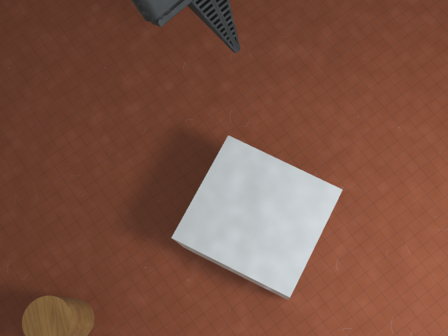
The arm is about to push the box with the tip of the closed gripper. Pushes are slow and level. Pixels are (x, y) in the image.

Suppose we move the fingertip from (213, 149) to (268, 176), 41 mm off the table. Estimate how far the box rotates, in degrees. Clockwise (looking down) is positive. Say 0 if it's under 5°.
24
